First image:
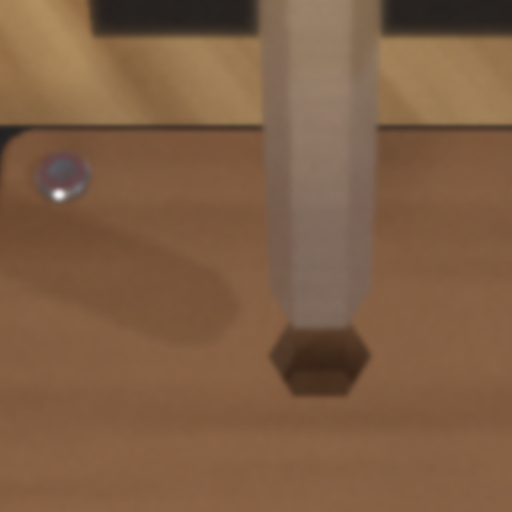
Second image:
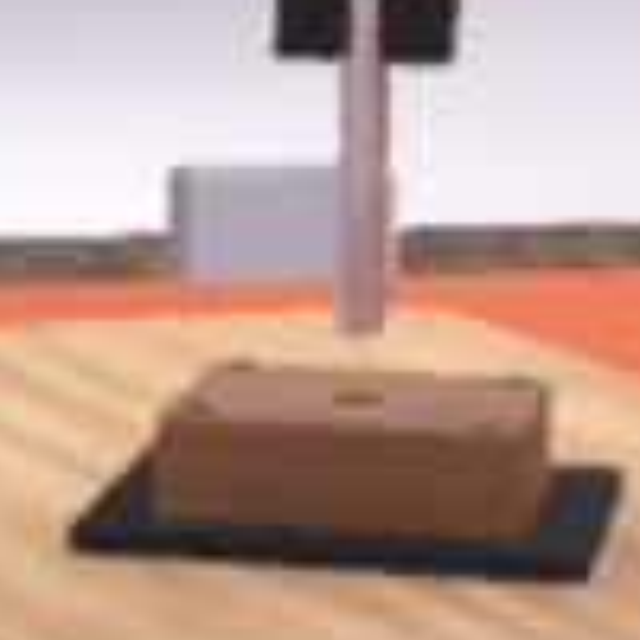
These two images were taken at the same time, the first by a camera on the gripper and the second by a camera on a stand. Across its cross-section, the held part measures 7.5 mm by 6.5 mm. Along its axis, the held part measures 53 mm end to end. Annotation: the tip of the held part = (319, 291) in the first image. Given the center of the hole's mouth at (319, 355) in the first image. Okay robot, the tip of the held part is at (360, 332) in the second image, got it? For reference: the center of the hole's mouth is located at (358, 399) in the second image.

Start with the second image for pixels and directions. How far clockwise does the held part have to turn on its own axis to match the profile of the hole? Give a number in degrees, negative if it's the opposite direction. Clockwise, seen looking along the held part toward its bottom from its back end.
0
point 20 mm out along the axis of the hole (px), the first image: (319, 215)
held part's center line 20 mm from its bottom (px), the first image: (319, 138)
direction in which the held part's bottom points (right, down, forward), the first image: [0.00, 0.67, 0.74]
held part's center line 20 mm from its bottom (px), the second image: (363, 198)
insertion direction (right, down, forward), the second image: [-0.02, 1.00, -0.02]
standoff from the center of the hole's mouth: 10.0 mm
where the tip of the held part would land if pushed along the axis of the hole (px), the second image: (359, 399)
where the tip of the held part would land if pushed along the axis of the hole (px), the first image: (319, 358)
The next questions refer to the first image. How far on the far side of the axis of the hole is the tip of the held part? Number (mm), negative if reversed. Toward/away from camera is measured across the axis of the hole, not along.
-0.2
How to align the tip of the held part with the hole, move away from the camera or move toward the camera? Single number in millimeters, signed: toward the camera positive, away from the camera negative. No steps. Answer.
-0.2
